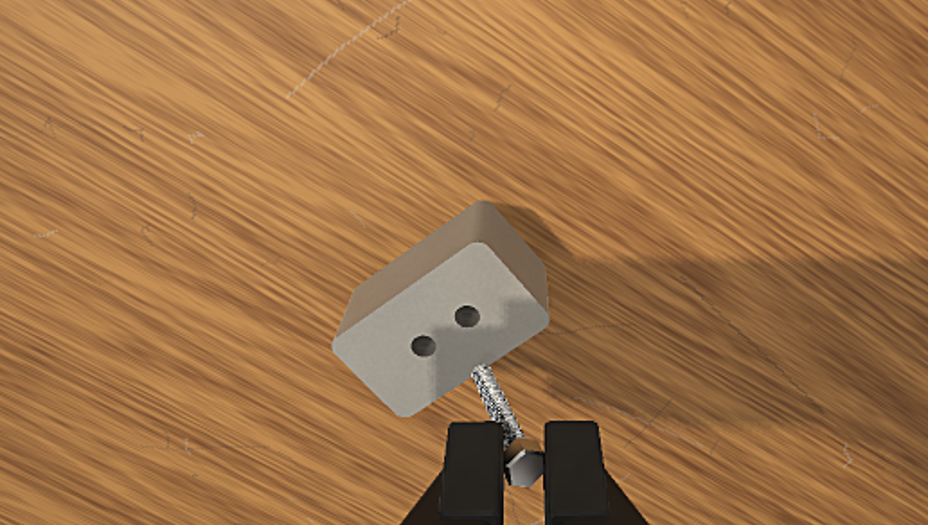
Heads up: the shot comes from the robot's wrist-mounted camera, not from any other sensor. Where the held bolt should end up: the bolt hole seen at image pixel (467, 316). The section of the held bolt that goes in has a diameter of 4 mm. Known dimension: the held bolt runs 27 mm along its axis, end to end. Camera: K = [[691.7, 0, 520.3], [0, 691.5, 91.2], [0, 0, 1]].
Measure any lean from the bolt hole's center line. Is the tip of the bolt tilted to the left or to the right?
The tip is tilted to the left.
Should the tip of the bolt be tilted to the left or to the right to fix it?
The tip should be tilted to the right.
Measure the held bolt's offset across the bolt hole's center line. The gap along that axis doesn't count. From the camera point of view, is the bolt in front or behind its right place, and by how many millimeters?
Behind, 5.5 mm
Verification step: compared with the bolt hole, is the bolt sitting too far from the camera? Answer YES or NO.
YES
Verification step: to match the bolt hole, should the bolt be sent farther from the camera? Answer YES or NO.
NO
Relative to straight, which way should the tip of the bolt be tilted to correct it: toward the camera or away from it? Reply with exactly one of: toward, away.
toward
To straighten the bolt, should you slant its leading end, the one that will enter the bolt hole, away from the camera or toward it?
toward
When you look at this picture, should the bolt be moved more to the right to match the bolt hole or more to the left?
left
